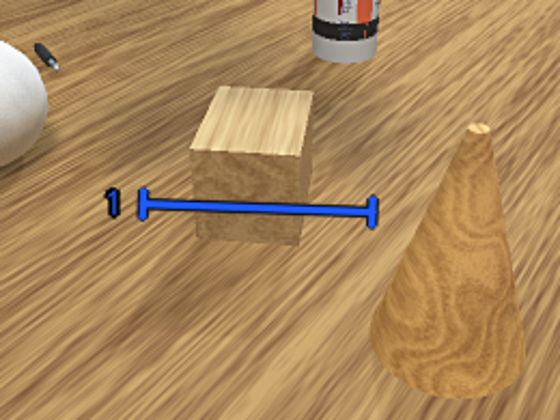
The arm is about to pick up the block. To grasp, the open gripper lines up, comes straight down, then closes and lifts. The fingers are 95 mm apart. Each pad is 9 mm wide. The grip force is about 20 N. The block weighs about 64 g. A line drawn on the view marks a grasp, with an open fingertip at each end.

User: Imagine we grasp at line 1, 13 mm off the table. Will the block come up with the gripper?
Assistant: Yes.
